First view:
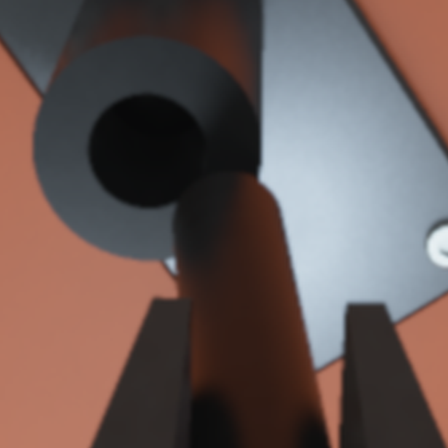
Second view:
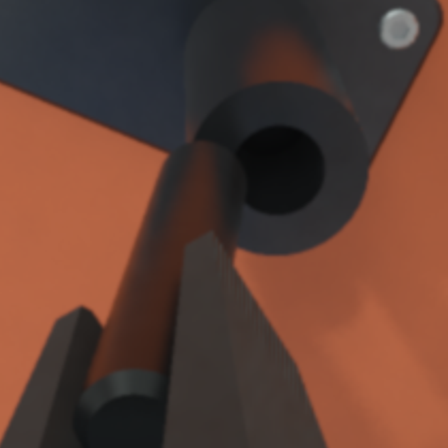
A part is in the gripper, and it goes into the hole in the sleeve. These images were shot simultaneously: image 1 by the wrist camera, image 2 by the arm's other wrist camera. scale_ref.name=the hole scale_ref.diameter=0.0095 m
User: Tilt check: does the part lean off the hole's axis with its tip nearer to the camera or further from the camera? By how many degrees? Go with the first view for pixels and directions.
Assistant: 3° nearer
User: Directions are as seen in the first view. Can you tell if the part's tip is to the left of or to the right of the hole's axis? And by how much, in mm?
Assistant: 7 mm right
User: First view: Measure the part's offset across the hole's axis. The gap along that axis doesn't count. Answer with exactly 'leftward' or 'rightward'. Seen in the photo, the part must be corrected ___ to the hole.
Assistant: leftward
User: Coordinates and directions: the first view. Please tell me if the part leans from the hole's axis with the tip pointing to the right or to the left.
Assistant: Left
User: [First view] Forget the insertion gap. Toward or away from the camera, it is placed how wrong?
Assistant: Too far away from the camera
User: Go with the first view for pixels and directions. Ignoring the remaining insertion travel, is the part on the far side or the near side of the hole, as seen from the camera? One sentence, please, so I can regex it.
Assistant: It is on the far side.
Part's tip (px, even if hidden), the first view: [227, 218]
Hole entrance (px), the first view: [147, 152]
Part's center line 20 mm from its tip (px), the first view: [242, 330]
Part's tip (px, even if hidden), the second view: [202, 181]
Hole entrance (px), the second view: [278, 171]
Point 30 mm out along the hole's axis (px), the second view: [302, 285]
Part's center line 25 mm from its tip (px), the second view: [179, 273]
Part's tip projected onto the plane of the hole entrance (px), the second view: [202, 169]
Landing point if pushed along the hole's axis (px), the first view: [228, 203]
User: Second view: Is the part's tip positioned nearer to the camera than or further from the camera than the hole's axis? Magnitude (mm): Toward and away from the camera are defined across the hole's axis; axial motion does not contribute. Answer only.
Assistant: 1 mm nearer
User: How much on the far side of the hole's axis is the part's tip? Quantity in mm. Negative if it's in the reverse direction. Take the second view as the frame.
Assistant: -1
